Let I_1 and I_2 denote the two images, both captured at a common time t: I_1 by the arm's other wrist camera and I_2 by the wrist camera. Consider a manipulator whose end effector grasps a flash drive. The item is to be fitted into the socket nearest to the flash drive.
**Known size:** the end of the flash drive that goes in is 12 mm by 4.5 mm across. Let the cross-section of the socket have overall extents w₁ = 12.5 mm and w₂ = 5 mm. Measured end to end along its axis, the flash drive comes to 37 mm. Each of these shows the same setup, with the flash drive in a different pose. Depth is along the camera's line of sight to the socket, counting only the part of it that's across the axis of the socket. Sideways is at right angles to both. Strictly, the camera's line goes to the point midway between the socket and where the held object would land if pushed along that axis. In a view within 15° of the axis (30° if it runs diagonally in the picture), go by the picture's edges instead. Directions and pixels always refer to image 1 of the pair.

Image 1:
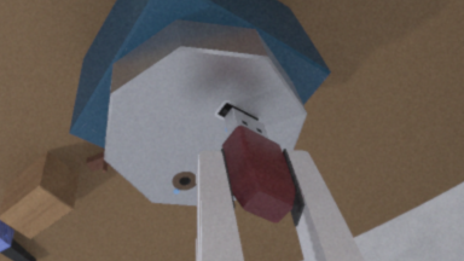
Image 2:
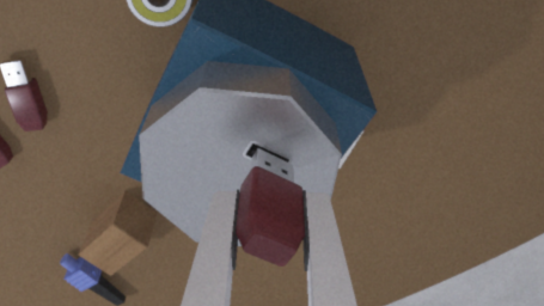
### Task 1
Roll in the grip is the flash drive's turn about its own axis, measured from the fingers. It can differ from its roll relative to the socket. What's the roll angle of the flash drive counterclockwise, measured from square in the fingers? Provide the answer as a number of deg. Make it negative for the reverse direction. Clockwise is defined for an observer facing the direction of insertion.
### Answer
-29
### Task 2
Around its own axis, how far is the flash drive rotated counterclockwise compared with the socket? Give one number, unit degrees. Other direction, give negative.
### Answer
0
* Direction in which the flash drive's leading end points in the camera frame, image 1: [0.05, -0.53, 0.85]

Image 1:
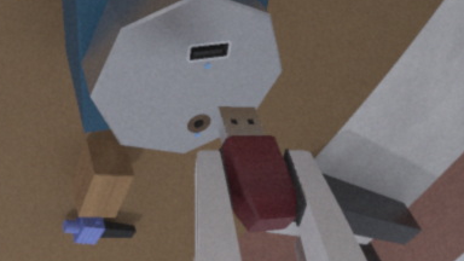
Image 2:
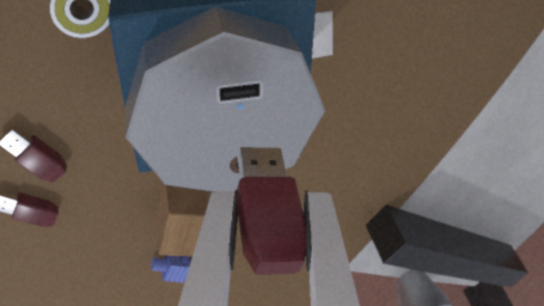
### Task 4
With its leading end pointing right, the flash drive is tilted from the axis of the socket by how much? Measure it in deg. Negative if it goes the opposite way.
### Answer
+8
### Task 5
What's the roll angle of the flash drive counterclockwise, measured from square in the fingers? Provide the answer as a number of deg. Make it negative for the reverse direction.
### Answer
-12
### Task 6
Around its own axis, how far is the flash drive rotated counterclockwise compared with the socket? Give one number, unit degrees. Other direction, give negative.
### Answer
-9
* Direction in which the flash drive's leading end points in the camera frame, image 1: [-0.13, -0.75, 0.64]

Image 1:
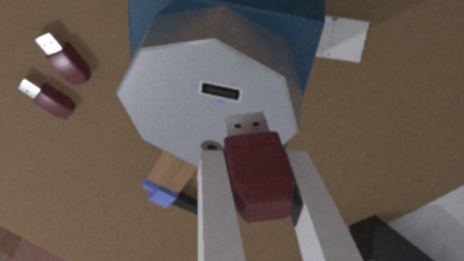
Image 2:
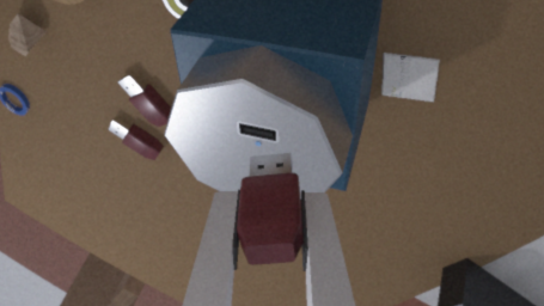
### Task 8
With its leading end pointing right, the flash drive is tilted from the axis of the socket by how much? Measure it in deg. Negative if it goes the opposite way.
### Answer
-16
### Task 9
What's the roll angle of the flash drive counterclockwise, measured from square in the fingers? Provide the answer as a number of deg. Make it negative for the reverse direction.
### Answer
+8
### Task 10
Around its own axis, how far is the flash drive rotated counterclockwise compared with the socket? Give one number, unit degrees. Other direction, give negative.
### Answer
+8
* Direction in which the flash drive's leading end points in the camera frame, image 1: [0.04, -0.57, 0.82]

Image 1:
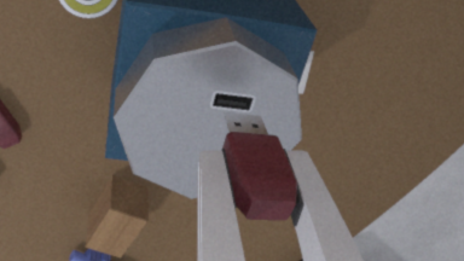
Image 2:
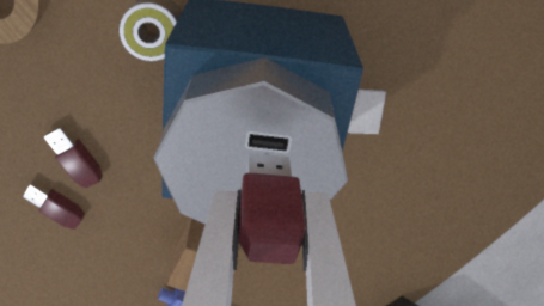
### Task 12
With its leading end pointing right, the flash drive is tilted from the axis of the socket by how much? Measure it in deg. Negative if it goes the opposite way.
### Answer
-2
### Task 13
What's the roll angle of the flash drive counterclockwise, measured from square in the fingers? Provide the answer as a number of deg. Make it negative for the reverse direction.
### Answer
-8
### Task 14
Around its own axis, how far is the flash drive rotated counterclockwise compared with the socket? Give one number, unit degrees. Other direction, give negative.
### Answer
0
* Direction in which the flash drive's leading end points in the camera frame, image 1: [-0.01, -0.56, 0.83]

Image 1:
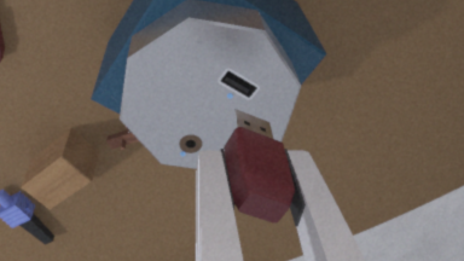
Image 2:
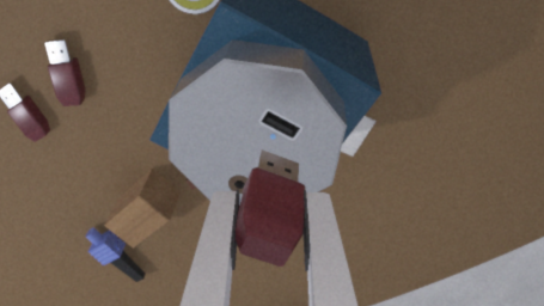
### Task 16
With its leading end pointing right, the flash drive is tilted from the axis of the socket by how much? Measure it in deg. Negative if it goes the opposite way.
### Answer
0
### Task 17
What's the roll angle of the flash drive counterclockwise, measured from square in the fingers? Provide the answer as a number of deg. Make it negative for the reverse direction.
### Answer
-20
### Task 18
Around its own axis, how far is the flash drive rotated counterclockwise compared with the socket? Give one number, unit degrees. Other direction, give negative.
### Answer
+9
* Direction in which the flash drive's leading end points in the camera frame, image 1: [0.11, -0.54, 0.83]
